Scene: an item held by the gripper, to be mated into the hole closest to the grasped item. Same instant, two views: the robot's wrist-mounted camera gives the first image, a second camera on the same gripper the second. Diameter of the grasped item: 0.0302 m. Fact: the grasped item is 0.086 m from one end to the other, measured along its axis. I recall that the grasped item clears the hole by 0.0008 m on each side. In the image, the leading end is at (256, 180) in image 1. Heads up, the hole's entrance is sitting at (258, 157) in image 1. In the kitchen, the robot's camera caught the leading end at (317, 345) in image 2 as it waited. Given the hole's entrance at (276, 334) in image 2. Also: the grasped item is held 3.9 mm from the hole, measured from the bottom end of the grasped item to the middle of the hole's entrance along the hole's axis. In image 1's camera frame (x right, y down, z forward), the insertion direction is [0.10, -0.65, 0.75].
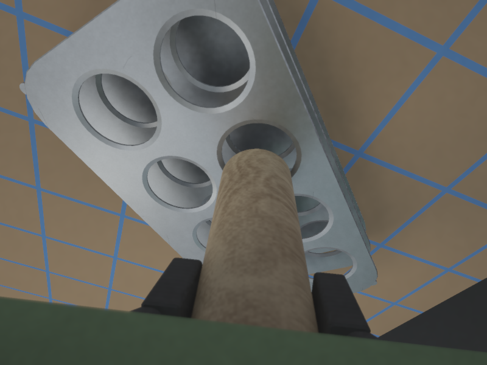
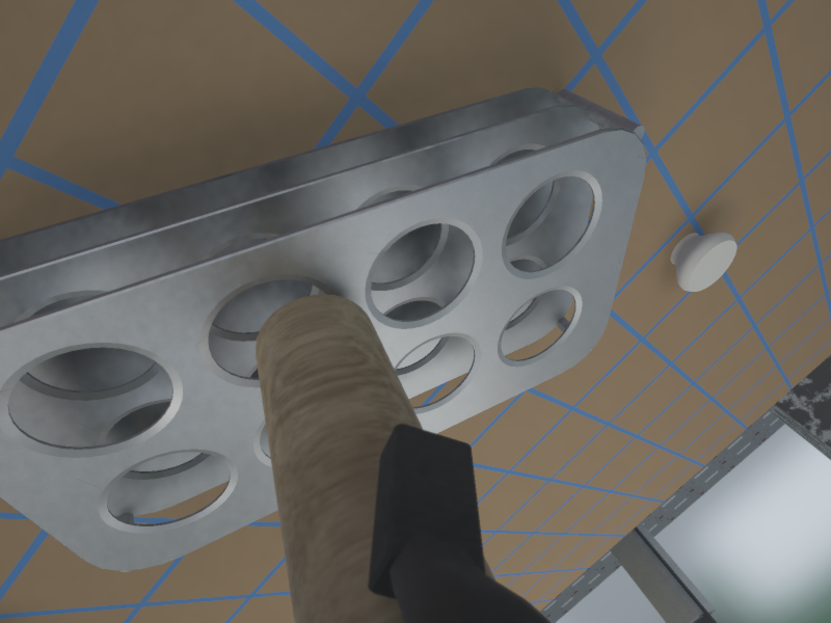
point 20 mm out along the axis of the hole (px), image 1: (254, 188)
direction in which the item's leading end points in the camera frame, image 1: [0.04, -0.53, 0.85]
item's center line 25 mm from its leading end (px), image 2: (337, 412)
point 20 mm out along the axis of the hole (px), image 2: (300, 390)
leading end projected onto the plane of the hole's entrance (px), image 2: (312, 336)
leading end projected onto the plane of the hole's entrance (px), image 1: (256, 174)

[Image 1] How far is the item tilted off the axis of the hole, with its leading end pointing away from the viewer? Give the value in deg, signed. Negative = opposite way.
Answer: 10

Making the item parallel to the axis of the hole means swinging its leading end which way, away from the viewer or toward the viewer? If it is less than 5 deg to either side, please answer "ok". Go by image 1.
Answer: toward

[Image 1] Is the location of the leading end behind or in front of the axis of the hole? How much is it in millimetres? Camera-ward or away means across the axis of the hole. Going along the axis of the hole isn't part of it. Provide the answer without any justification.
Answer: 9.6 mm behind

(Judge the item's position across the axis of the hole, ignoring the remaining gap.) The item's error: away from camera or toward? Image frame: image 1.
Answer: Away from the camera.

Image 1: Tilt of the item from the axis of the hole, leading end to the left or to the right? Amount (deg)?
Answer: 3 deg left

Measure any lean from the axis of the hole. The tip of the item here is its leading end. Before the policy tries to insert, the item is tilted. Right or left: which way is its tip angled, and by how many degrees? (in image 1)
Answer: Left, 3 degrees
